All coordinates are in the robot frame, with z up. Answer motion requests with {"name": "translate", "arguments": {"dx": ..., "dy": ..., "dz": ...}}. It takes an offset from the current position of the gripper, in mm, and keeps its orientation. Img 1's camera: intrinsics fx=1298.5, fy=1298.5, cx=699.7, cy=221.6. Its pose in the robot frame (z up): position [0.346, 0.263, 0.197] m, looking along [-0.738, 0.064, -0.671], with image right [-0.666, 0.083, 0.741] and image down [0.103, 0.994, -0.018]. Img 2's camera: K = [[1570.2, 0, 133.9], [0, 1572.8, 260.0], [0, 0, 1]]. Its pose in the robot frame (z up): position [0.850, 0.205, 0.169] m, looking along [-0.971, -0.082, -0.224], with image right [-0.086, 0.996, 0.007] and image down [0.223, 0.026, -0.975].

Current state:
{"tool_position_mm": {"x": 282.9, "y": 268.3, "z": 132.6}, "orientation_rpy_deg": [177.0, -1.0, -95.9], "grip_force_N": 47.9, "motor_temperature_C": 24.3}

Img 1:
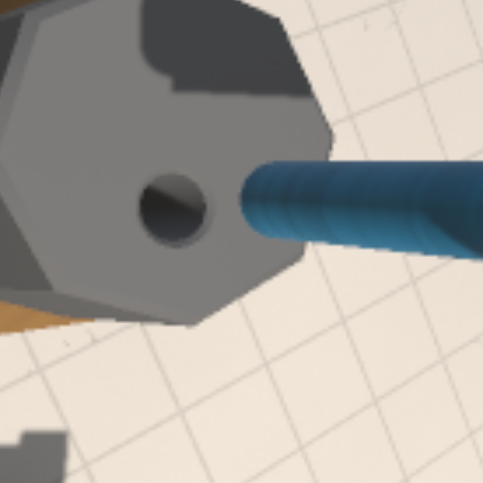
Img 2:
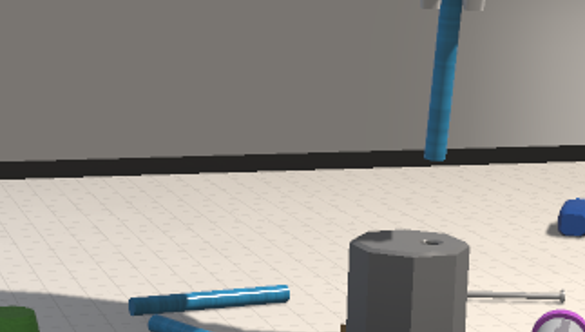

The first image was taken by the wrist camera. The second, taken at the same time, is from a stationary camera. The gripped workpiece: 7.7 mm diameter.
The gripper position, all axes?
{"x": 282.9, "y": 268.3, "z": 132.6}
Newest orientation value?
[177.0, -1.0, -95.9]
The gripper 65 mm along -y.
{"name": "translate", "arguments": {"dx": 0.0, "dy": -65.0, "dz": 0.0}}
